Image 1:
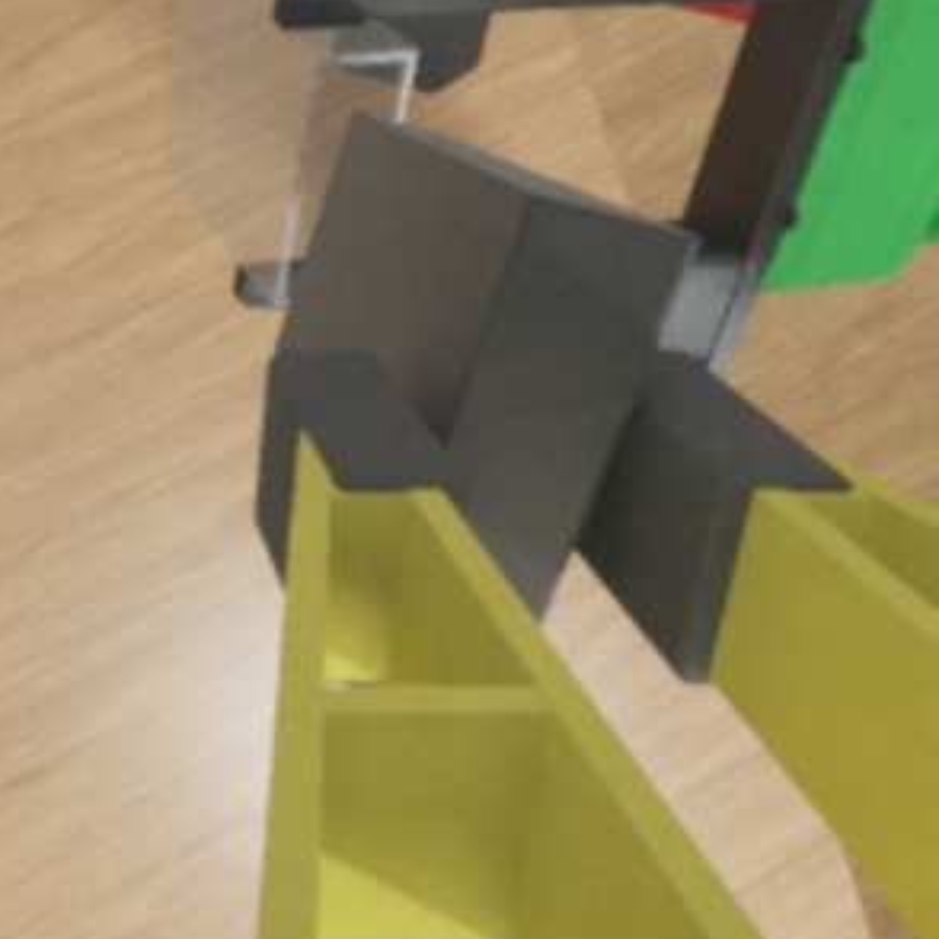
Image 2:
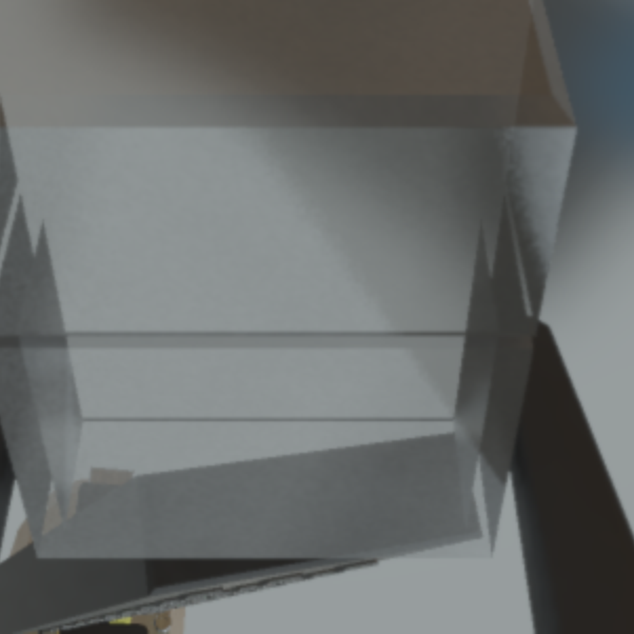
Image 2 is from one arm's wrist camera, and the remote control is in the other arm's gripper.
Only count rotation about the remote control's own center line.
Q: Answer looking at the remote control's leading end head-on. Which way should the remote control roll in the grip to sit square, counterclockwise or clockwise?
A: Clockwise

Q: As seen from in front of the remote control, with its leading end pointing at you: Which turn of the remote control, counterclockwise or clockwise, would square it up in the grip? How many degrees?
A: 15° clockwise

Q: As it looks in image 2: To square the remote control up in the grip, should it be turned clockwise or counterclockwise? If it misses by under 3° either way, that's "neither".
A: Clockwise

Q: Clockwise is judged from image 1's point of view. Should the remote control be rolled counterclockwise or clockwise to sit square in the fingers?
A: Counterclockwise
